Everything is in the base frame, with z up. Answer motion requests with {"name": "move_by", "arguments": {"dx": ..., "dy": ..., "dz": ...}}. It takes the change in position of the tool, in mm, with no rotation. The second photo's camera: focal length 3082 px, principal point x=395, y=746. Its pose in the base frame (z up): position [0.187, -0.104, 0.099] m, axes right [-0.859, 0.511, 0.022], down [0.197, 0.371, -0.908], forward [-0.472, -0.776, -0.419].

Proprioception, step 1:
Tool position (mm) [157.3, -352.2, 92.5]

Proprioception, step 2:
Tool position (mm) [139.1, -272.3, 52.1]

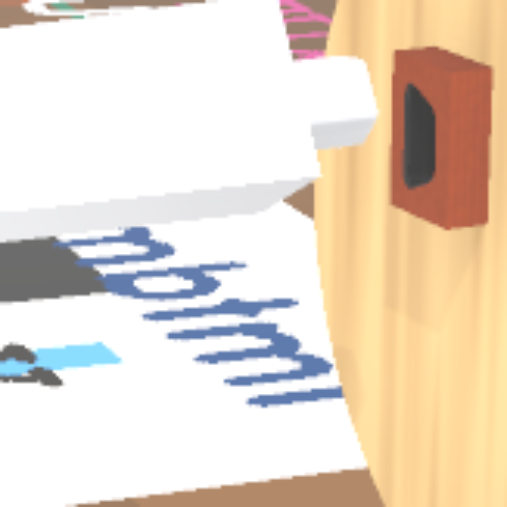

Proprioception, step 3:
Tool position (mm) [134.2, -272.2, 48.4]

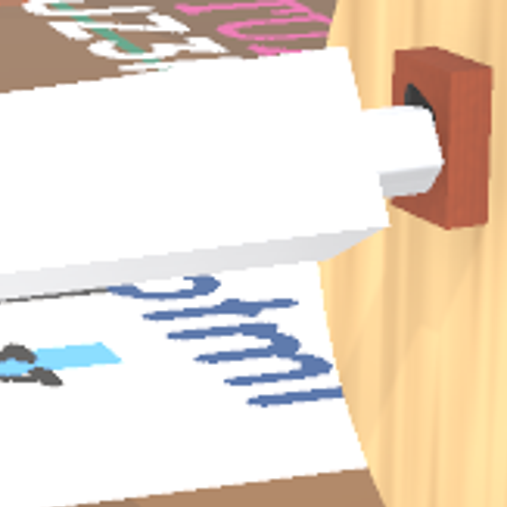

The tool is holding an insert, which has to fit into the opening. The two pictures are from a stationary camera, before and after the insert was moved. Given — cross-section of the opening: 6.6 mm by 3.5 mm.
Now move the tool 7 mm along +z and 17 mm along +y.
{"name": "move_by", "arguments": {"dx": 0.0, "dy": 17.0, "dz": 7.0}}
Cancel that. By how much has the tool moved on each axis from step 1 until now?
[-23.1, 80.0, -44.1]
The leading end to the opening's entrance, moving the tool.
{"name": "move_by", "arguments": {"dx": -0.5, "dy": -1.8, "dz": -0.3}}
